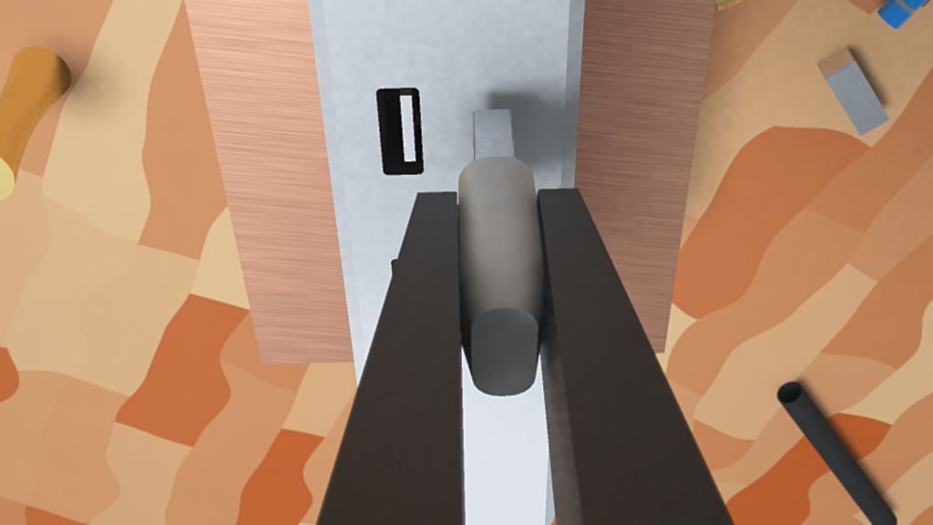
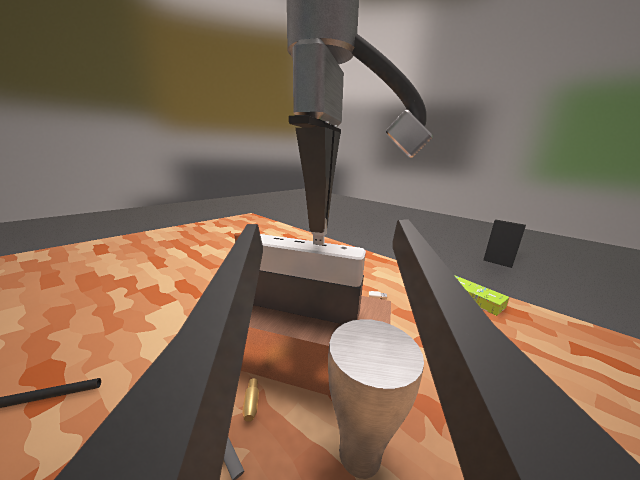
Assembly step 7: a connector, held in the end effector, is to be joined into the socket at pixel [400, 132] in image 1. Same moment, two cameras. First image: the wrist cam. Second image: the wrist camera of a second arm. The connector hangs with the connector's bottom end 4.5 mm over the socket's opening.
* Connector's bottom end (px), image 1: (492, 150)
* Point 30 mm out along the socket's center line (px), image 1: (391, 292)
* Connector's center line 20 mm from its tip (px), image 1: (498, 260)
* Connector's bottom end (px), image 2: (318, 244)
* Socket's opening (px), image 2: (321, 244)
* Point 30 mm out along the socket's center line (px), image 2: (322, 219)
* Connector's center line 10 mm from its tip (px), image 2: (318, 235)
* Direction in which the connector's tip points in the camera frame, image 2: [-0.01, 0.95, 0.32]
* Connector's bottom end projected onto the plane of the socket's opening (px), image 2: (318, 248)
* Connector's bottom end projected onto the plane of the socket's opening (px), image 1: (490, 129)

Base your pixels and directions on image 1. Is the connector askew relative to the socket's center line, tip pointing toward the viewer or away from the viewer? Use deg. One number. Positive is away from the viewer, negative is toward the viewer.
-2

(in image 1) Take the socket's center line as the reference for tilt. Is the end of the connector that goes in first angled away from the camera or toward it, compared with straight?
toward

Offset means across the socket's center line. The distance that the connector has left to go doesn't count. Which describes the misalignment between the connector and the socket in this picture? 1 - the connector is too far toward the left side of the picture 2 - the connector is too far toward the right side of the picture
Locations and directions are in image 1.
2

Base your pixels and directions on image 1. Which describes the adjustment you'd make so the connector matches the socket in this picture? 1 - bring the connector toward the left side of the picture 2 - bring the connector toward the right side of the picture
1

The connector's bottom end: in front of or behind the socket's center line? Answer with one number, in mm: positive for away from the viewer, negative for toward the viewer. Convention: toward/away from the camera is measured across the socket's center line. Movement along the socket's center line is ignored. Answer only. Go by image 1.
-0.4

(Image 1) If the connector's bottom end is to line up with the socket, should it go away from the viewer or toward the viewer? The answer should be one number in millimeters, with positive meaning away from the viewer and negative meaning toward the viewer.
0.4

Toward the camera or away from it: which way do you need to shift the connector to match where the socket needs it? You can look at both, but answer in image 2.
Away

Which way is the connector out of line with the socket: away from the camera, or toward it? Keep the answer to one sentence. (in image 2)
It is out of line toward the camera.

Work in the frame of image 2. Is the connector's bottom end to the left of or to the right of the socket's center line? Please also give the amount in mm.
Left, 2.8 mm

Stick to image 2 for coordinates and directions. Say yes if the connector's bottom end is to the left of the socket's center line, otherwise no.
Yes
